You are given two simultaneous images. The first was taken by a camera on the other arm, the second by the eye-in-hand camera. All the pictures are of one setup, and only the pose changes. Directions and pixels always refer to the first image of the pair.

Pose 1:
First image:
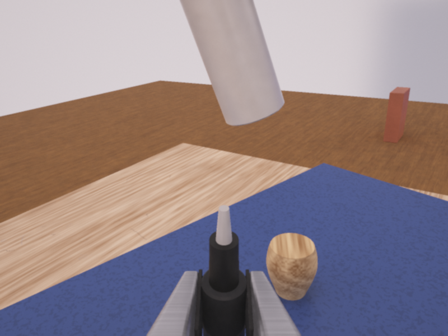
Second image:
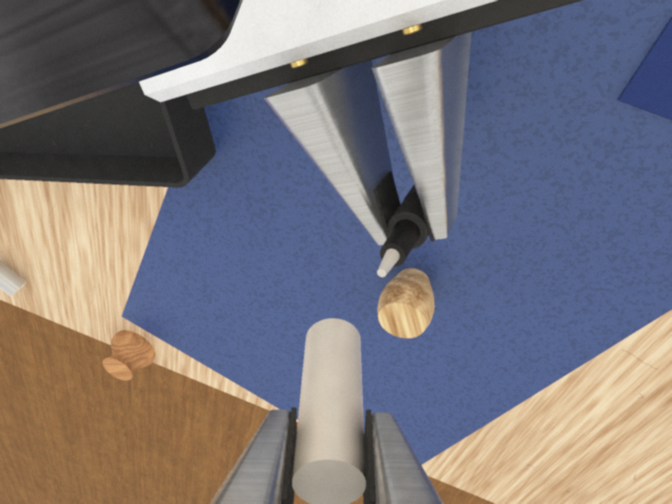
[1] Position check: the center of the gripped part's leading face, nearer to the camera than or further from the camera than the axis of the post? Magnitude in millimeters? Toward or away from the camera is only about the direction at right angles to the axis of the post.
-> further, 6 mm
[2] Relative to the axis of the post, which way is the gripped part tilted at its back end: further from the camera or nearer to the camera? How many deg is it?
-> further, 5.7°
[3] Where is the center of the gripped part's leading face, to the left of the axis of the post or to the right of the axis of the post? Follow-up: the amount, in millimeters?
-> right, 7 mm

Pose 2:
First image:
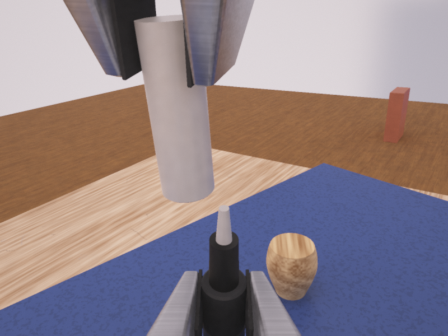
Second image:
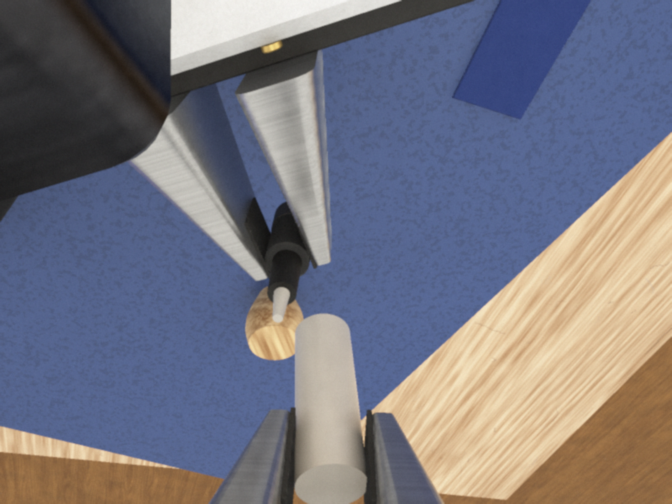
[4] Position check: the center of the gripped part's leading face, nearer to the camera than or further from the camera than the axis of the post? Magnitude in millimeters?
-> further, 8 mm
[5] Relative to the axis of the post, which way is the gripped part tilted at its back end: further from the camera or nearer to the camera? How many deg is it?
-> further, 3.8°
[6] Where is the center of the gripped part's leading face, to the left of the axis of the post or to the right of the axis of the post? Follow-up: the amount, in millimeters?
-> left, 9 mm
